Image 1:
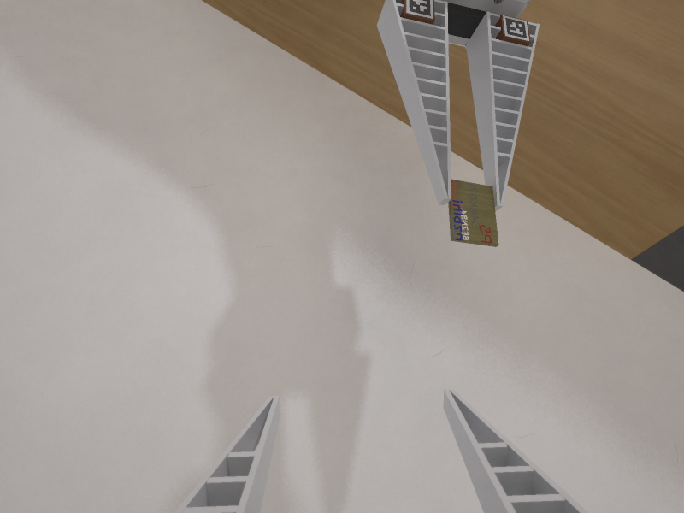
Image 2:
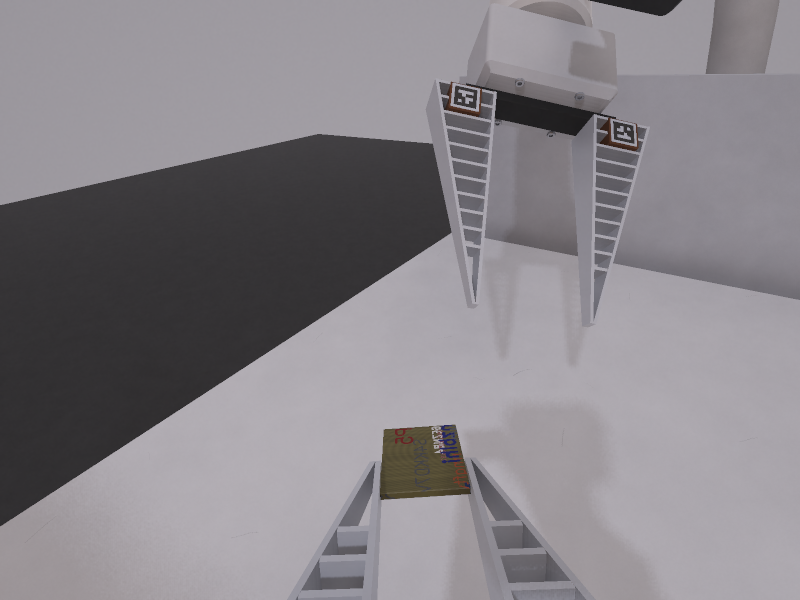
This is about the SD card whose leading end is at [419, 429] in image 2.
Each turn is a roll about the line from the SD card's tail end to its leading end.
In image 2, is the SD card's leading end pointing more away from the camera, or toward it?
Away

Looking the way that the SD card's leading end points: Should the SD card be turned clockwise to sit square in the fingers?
Yes

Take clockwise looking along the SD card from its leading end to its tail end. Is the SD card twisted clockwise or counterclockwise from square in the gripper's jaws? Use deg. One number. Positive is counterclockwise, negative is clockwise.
-2
